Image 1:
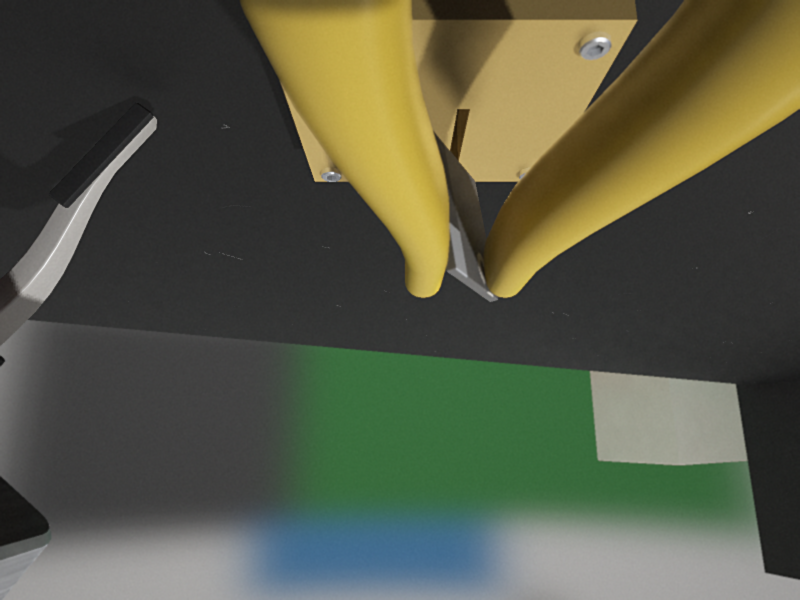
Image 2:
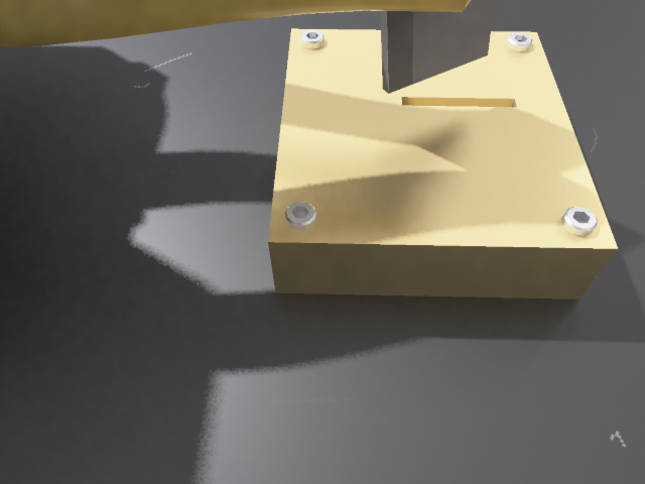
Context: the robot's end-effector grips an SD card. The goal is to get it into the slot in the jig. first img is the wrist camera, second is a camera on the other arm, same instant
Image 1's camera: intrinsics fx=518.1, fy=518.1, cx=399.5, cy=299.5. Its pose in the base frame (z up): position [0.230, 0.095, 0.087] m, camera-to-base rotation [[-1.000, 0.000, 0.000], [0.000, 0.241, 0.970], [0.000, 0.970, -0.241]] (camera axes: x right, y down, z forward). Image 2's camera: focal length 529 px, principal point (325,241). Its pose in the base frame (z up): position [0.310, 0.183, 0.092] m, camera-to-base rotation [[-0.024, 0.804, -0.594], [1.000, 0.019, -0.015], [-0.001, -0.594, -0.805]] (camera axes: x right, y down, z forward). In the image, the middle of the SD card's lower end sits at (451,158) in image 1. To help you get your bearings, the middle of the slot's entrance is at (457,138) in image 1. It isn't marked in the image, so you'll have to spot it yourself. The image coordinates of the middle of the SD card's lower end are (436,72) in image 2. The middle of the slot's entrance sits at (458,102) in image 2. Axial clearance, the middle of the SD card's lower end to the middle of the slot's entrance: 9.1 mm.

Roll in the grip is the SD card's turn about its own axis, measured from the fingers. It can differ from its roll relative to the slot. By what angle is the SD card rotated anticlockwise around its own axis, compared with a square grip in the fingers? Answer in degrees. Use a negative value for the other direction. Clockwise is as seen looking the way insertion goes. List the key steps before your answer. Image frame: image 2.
Across its leading end, its midline runs from (385,92) to (484,54)
Square in the fingers, that would run from (376,77) to (497,68)
So it's rolled about 29° anticlockwise
So: 29

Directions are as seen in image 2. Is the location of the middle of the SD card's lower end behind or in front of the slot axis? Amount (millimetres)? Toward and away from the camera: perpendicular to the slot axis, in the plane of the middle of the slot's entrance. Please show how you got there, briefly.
Image 2: leading end at (436,72), slot at (458,102)
Image 1: leading end at (451,158), slot at (457,138)
Let g be the gap along the axis, d the offset away from image 2's camera, and s the offset to the right in image 2
s ≈ -5.9 mm
In image 2 it looks 4.7 mm out along the axis: 0.79 g + 0.61 d + 0.02 s = 4.7
In image 1 it looks -1.6 mm across the axis (right is positive): 0.93 d - 0.36 s = -1.6
Solving: g = 9.2 mm, d = -4.0 mm
So: in front, 4.0 mm

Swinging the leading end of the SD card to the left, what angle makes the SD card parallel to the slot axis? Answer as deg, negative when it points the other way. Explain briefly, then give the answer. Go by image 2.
Leading end at (436,72)
10 mm back along its center line: (438,24)
If it were straight, that would be at (445,27)
The difference has a component of 7.2 px to the left
At about 5.39 px/mm, that's 7.2 / 5.39 = 1.3 mm
Its rear end leans asin(1.3 / 10) = 7° that way, so its leading end points to the right
So: 7

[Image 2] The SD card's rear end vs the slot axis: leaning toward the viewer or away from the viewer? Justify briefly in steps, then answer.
Leading end at (436,72)
10 mm back along its center line: (438,24)
If it were straight, that would be at (445,27)
The difference has a component of 2.6 px away from the viewer
At about 2.99 px/mm, that's 2.6 / 2.99 = 0.9 mm
Its rear end leans asin(0.9 / 10) = 5° that way, so its leading end points toward the viewer
So: away

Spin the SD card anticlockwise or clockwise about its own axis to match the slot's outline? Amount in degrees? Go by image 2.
clockwise, 29°

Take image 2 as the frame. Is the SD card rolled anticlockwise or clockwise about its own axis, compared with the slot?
anticlockwise

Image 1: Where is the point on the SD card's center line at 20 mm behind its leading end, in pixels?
(465,236)

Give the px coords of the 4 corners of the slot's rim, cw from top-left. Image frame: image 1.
(457,108), (470,108), (458,163), (447,163)

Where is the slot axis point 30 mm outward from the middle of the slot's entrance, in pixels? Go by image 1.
(461,254)

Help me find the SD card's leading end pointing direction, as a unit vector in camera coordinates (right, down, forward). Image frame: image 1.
[-0.12, -0.93, 0.34]

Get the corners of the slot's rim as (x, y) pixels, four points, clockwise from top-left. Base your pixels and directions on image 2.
(401,96), (514,98), (517,107), (402,105)

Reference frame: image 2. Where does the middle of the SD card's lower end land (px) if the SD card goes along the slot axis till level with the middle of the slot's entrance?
(429,108)

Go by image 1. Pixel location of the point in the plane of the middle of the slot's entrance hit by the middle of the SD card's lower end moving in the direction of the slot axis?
(450,123)

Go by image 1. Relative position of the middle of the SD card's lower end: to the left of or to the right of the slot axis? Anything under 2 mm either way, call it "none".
none
